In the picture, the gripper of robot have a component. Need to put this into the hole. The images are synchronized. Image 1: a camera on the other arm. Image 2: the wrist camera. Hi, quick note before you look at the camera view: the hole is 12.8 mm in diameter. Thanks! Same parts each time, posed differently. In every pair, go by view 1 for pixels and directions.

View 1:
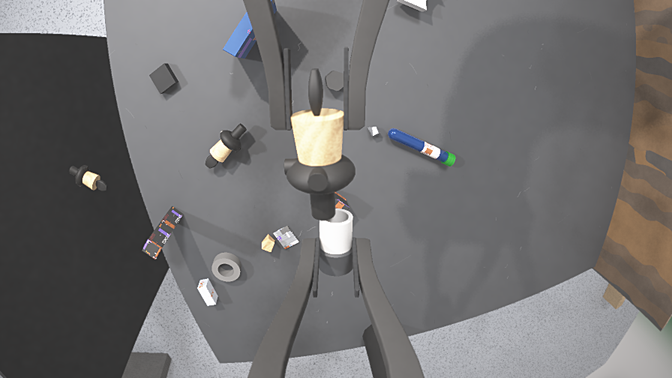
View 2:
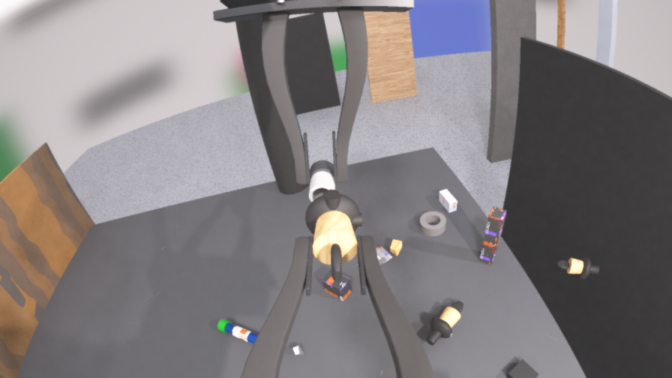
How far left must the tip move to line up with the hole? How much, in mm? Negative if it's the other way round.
-6.1

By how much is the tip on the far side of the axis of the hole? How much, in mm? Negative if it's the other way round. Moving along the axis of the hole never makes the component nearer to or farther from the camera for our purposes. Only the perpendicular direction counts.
0.2
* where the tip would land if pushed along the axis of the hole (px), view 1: x=323, y=216
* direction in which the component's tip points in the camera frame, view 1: [0.04, 0.88, 0.47]
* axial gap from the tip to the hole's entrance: 1.4 mm

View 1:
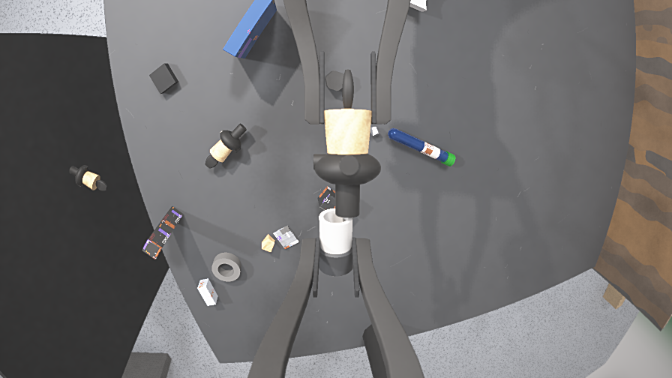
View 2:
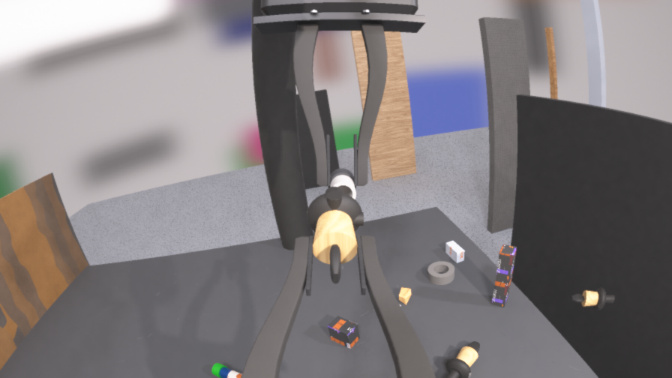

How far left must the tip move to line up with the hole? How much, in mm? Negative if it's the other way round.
5.7

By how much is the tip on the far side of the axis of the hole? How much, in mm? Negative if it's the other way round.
-1.0
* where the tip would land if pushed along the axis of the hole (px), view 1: x=347, y=217
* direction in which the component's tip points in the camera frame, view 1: [0.00, 0.98, 0.17]
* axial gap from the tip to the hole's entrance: 1.7 mm
